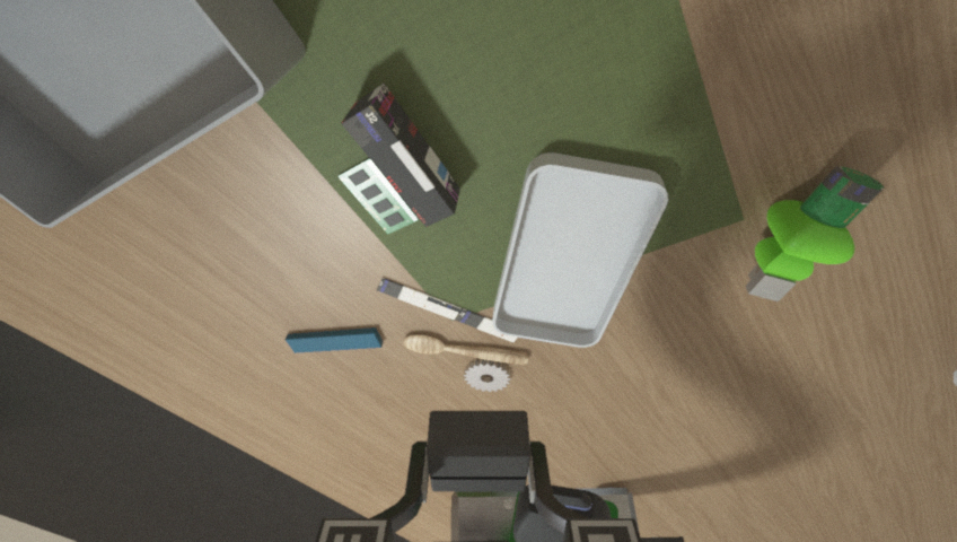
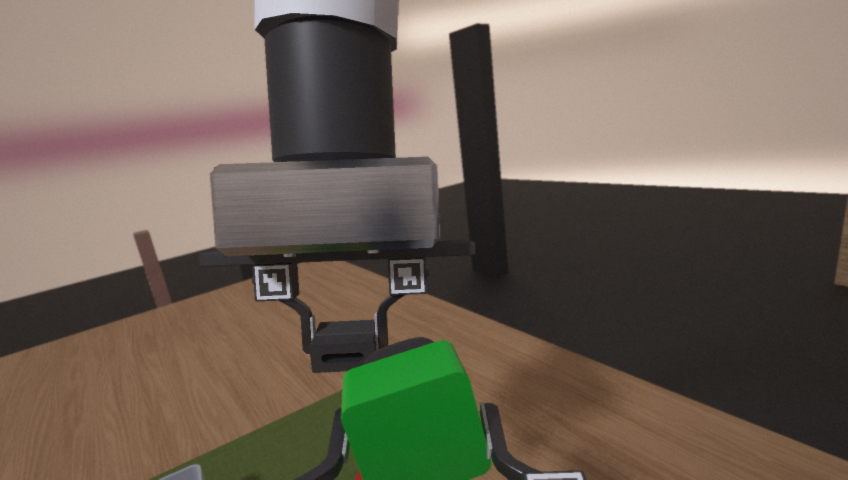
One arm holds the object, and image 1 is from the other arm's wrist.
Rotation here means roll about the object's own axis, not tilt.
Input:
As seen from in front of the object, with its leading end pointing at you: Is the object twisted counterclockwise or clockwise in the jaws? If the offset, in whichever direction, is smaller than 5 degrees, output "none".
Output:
Clockwise

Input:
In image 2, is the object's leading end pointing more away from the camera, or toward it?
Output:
Away

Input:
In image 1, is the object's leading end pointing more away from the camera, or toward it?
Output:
Toward

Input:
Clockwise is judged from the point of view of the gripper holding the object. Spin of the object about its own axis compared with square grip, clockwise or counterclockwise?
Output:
Counterclockwise

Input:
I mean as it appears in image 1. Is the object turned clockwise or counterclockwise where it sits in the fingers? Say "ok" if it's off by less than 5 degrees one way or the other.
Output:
Clockwise
